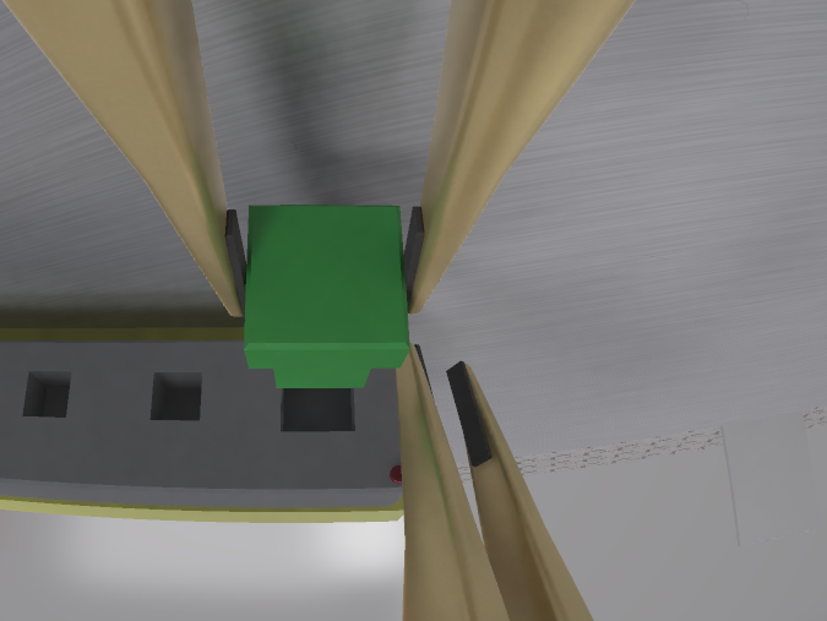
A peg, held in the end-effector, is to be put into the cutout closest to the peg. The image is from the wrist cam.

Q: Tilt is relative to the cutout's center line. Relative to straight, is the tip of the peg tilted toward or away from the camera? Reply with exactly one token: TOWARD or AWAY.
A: AWAY
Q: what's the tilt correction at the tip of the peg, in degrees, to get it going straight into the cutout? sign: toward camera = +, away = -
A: +4°
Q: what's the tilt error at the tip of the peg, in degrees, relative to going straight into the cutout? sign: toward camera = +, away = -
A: -4°
